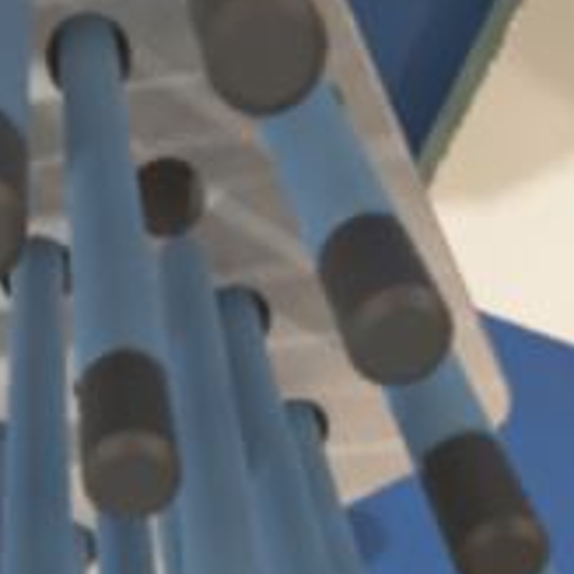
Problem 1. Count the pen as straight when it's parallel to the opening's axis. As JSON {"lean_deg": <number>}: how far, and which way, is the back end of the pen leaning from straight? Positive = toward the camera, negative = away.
{"lean_deg": 2}
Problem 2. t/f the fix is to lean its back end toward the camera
false
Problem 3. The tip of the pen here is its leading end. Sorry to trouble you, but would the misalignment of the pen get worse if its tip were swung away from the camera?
Yes
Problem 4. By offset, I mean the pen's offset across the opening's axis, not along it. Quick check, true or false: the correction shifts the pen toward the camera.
True
